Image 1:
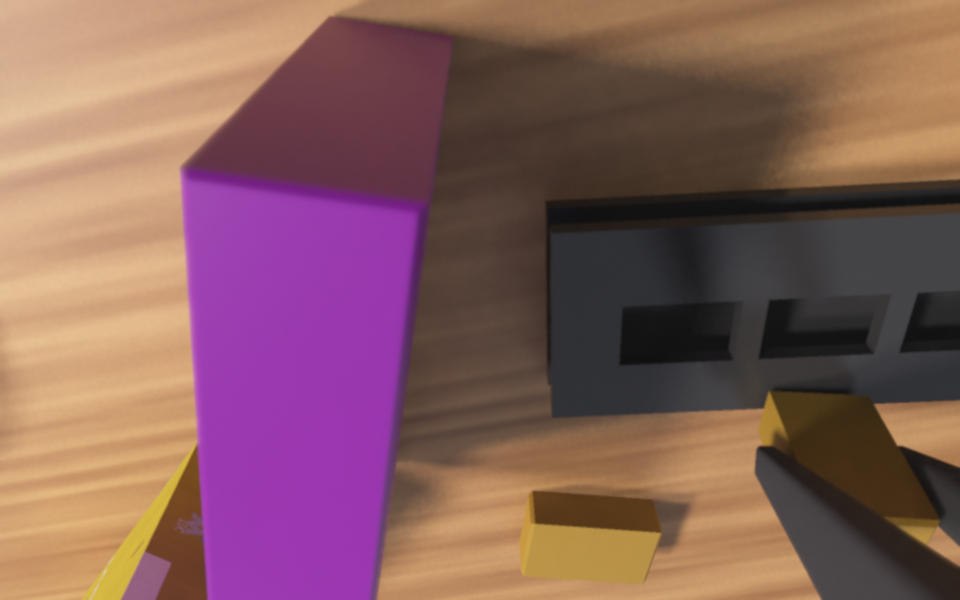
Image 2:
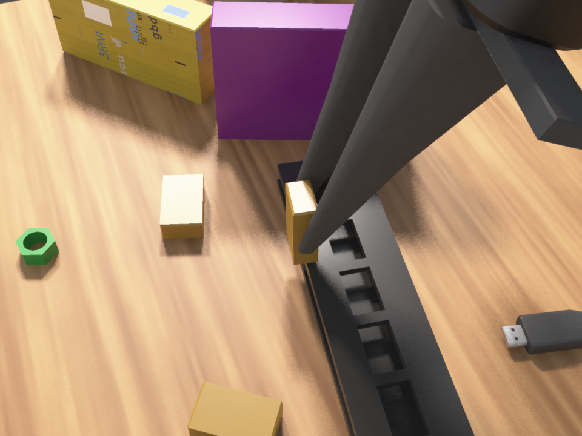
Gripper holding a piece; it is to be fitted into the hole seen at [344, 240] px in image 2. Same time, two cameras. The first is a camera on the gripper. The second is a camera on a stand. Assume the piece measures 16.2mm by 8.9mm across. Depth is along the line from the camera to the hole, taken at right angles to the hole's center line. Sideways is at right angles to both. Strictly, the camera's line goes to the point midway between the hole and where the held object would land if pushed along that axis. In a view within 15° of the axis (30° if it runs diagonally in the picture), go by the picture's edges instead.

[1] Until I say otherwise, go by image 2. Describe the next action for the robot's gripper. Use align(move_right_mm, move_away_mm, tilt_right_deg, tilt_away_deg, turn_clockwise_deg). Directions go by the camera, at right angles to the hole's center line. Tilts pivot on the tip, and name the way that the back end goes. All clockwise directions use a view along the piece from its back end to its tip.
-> align(15.4, 6.3, 3, -4, -3)
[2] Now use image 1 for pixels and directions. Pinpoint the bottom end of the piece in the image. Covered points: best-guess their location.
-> (810,410)
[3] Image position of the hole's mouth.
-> (823,327)
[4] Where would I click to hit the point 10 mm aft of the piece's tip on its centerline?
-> (830,453)
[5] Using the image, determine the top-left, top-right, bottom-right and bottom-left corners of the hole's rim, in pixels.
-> (769,299), (891,293), (874,354), (758,359)
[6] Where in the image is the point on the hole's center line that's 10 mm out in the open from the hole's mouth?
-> (850,365)
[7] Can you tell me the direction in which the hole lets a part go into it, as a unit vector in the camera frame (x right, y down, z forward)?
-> [0.00, -0.52, 0.85]
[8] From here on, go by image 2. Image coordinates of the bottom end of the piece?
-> (302,247)
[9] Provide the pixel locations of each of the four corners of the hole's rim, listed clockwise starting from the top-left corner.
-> (323,223), (352,218), (366,257), (336,262)
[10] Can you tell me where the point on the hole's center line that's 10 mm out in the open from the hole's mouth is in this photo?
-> (346,223)
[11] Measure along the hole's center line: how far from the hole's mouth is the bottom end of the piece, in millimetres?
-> 0.8 mm
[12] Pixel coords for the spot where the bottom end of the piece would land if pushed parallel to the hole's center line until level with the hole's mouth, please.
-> (301,249)
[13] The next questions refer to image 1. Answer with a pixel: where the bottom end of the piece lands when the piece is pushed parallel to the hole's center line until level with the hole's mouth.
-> (808,407)
